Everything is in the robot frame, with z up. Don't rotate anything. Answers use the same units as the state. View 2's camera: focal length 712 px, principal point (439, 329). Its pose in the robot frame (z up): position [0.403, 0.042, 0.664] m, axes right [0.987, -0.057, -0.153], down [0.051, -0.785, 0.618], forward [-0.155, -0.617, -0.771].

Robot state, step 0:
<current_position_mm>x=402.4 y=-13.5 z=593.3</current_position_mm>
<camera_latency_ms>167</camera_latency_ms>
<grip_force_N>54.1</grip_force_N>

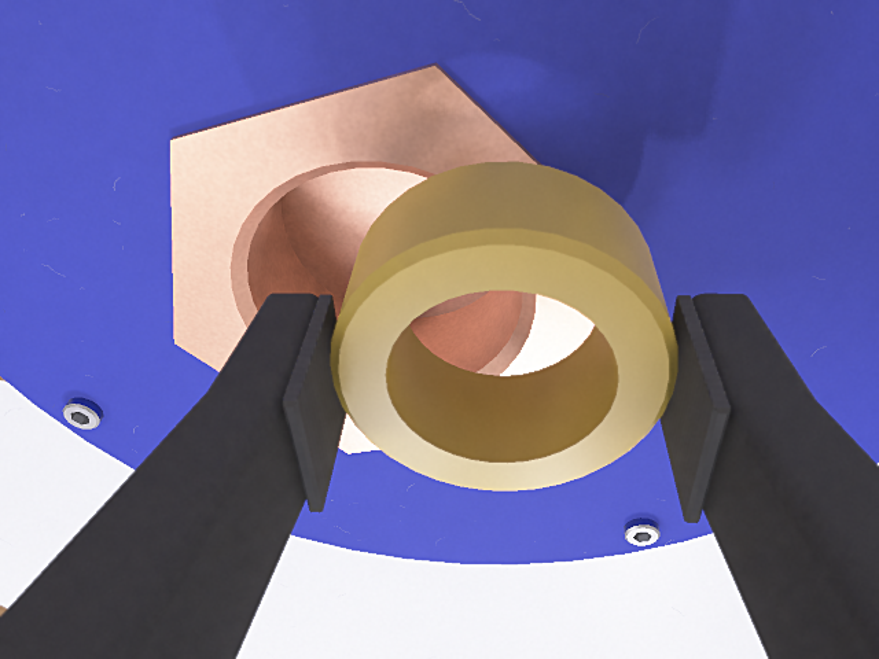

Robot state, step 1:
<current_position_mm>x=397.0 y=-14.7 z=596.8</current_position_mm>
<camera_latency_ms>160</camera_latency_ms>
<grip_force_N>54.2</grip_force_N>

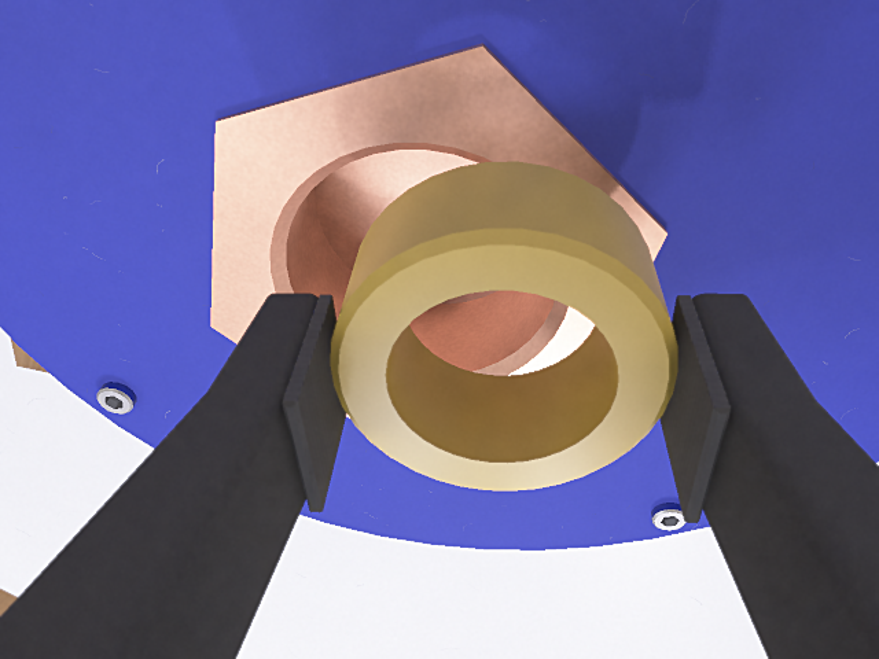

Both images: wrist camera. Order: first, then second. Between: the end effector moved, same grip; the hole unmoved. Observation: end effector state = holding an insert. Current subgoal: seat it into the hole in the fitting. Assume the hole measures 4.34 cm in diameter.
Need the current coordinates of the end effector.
x=397.0 y=-14.7 z=596.8
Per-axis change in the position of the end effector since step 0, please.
x=-5.4 y=-1.2 z=3.5
